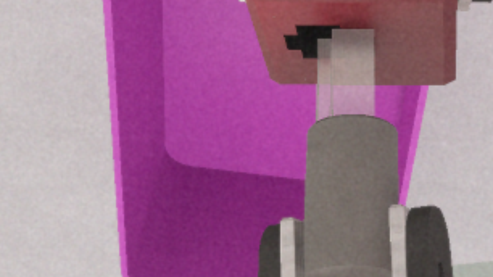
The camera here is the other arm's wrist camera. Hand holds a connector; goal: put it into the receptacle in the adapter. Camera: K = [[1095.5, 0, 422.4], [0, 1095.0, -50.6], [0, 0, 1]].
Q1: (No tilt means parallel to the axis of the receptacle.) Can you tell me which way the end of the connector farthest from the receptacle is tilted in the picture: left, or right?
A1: Right

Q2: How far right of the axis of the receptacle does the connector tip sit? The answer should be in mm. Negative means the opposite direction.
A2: 5.2

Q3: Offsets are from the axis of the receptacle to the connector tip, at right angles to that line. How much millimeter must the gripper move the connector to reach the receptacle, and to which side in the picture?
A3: 5.2 mm to the left

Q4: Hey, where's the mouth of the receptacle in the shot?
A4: (321, 42)

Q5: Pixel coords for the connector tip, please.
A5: (354, 44)

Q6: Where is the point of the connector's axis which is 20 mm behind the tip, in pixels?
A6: (352, 165)

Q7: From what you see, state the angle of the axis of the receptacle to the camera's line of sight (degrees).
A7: 63 degrees

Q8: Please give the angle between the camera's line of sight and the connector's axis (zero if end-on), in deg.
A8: 63 degrees

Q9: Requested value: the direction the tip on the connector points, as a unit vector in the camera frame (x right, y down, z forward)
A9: [-0.02, -0.85, 0.52]

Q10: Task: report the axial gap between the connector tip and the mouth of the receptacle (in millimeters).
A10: 0.3 mm

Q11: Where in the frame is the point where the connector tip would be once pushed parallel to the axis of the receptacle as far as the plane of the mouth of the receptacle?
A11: (354, 43)
